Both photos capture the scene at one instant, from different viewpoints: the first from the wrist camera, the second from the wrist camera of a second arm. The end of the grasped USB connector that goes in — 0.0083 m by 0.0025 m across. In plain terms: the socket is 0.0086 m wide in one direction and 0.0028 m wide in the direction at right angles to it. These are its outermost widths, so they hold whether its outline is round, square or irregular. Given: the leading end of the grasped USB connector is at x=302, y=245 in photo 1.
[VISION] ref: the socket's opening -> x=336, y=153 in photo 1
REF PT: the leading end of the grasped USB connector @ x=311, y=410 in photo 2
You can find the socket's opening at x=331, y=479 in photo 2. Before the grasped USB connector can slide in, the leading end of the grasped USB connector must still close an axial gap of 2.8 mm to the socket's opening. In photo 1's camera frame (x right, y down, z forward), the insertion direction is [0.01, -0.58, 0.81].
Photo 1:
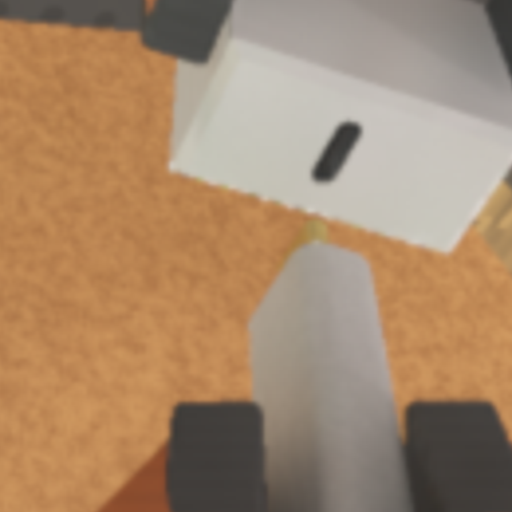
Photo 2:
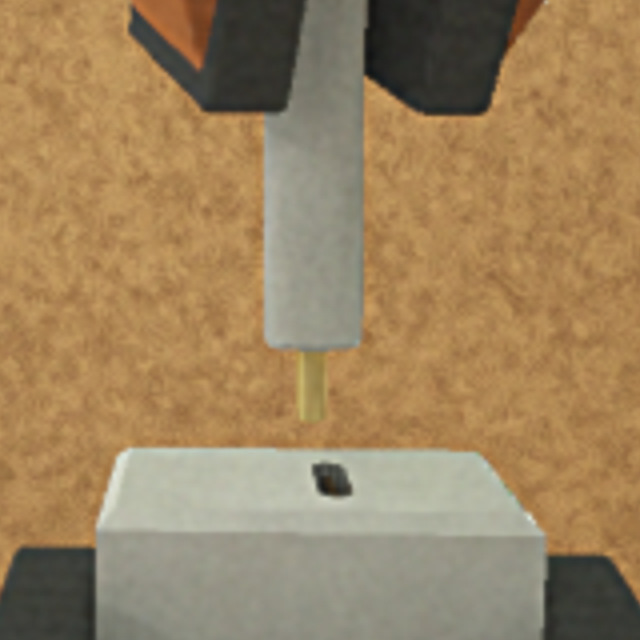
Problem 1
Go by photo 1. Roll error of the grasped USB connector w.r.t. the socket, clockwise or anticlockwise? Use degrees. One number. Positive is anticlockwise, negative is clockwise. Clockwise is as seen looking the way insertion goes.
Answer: -2.3
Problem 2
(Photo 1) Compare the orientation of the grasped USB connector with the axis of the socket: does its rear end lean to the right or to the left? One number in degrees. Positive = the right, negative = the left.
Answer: 1.3
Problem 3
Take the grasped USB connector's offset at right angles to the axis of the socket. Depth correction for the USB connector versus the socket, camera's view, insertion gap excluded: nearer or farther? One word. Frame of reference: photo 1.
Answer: nearer
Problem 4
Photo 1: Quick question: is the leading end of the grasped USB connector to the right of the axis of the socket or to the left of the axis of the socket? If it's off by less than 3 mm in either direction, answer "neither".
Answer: Left
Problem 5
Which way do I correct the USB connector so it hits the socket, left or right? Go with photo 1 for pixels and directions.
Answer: right
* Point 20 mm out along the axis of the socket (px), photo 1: x=355, y=299
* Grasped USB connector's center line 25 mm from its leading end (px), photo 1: x=325, y=448
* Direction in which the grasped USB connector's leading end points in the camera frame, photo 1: [-0.01, -0.58, 0.82]
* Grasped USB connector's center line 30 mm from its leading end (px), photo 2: x=311, y=70
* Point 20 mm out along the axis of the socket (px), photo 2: x=336, y=230
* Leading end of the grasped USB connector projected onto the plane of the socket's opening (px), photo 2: x=310, y=440
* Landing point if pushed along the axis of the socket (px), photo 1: x=300, y=227
